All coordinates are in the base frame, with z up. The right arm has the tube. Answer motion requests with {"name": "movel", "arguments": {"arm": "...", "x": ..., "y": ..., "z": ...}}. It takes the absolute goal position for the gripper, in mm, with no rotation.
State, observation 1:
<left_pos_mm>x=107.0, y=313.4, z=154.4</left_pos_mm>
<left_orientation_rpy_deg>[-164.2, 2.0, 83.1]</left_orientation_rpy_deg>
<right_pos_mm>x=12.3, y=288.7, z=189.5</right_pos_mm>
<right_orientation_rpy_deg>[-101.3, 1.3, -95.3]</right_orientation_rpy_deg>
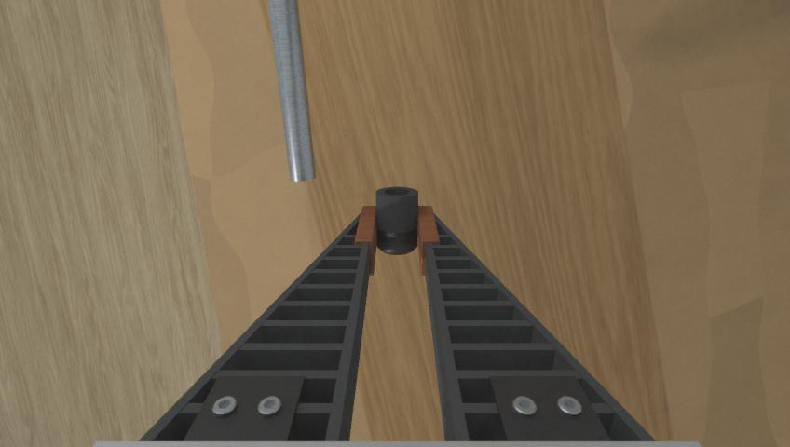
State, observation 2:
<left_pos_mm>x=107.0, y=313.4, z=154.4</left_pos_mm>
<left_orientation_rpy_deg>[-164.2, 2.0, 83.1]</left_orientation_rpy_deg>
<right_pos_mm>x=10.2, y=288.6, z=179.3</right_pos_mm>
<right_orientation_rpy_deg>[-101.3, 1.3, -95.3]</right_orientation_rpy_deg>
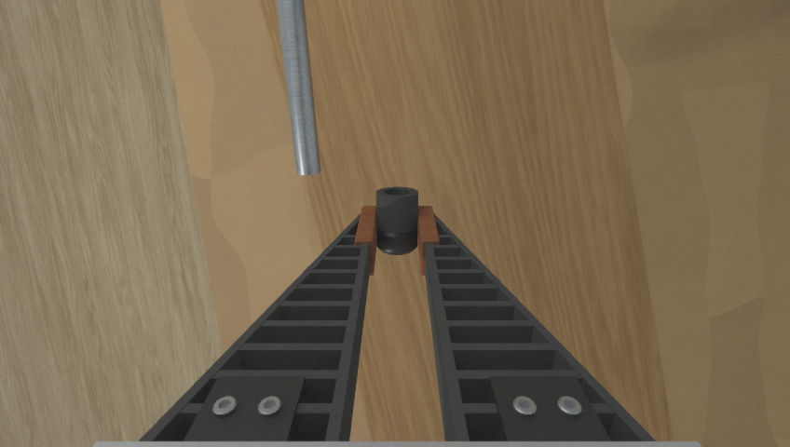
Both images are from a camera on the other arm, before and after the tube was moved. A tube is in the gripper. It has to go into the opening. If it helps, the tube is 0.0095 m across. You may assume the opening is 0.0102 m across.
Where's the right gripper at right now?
x=10.2, y=288.6, z=179.3

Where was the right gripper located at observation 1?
x=12.3, y=288.7, z=189.5

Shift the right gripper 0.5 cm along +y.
{"name": "movel", "arguments": {"arm": "right", "x": 10.2, "y": 293.6, "z": 179.3}}
